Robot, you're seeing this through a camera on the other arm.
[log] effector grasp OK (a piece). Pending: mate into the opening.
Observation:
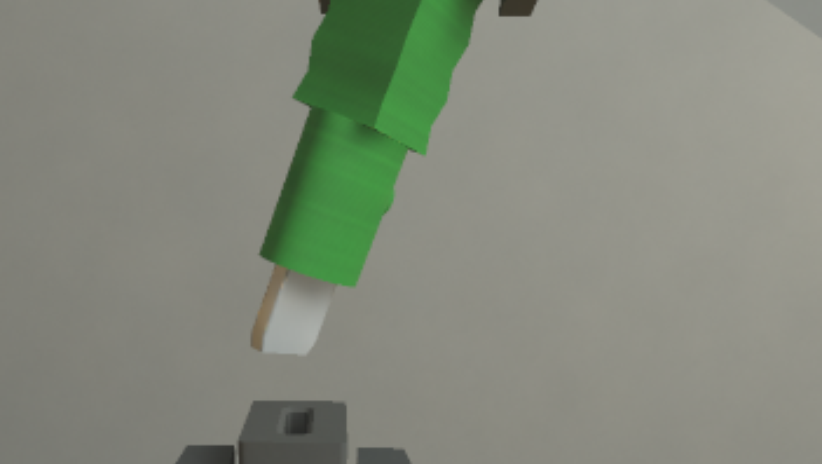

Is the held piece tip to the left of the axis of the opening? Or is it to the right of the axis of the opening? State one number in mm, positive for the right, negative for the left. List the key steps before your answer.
Tip at (279, 350), opening at (296, 419)
Gap along the axis ≈ 8.8 mm
Pushed straight in, it lands at (279, 413)
Its miss has a component of 17.0 px to the left
Scale that way ≈ 7.23 px/mm
Offset = 17.0 / 7.23 = 2.4 mm
=> -2.4
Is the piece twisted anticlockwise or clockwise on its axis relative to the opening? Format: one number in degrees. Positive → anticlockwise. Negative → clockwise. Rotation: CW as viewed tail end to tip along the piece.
-28
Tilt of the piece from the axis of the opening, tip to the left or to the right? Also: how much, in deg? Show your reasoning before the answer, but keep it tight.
Tip at (279, 350)
30 mm back along its center line: (358, 135)
If it were straight, that would be at (280, 119)
The difference has a component of 78.8 px to the right
At about 7.7 px/mm, that's 78.8 / 7.7 = 10.2 mm
Its tail end leans asin(10.2 / 30) = 20° that way, so its tip points to the left
=> 20° left
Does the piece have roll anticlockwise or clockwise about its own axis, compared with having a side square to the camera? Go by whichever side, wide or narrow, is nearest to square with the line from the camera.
clockwise
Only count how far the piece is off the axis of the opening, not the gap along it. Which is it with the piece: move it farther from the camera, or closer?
Move it closer to the camera, 4.3 mm.
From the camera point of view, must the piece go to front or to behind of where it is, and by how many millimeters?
To front, 4.3 mm
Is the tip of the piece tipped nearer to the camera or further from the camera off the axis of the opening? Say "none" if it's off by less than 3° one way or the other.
none
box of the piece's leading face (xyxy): [249, 346, 307, 355]
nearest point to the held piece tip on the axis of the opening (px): (296, 355)
